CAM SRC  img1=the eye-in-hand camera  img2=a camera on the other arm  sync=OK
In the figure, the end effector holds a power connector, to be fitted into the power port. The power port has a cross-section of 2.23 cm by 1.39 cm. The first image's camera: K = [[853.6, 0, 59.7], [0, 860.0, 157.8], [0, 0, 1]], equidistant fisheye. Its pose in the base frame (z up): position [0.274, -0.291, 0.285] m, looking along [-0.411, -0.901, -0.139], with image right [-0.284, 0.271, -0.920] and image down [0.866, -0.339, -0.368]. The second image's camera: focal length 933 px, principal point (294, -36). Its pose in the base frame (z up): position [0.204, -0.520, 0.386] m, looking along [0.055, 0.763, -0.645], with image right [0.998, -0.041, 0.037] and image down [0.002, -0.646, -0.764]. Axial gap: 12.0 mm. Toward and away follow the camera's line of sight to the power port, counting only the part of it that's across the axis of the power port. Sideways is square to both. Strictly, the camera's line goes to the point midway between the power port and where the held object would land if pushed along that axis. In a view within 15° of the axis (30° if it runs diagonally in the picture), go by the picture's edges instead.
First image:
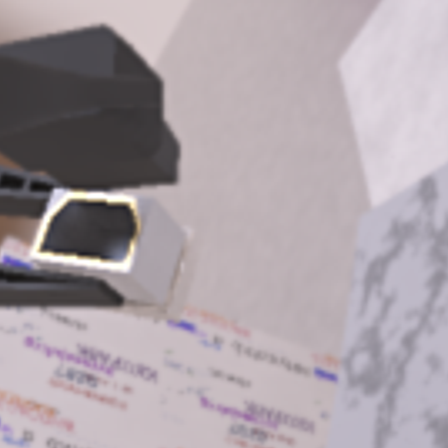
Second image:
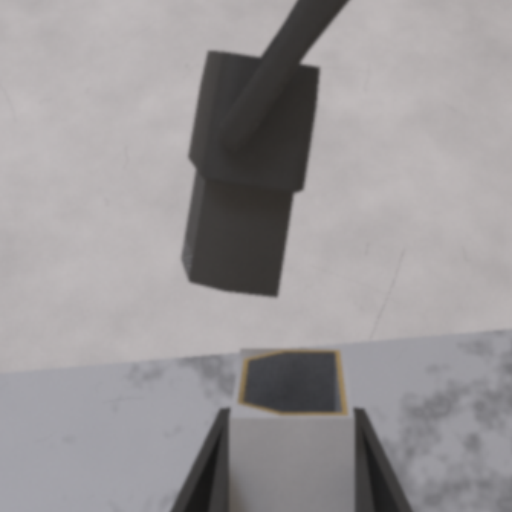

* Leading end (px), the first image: (128, 156)
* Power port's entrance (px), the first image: (89, 228)
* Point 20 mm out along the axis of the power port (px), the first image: (40, 182)
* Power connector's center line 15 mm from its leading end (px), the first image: (93, 127)
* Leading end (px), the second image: (225, 275)
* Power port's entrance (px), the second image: (292, 380)
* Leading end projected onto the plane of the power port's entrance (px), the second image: (225, 350)
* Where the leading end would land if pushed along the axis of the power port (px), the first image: (153, 186)

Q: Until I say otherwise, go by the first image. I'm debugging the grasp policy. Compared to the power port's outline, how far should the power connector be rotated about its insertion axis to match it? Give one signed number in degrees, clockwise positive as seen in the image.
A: 11°

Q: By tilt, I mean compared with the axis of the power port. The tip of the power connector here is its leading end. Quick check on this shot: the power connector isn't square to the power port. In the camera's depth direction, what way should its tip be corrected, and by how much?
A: Toward the camera, 9°

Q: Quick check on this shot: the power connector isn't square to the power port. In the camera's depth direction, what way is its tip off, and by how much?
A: Away from the camera, 9°

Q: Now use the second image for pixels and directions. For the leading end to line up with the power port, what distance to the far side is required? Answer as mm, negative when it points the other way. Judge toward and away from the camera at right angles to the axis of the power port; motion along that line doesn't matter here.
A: -12.1

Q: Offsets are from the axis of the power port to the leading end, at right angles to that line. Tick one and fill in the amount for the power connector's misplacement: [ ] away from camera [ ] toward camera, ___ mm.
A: Away from camera, 12.1 mm
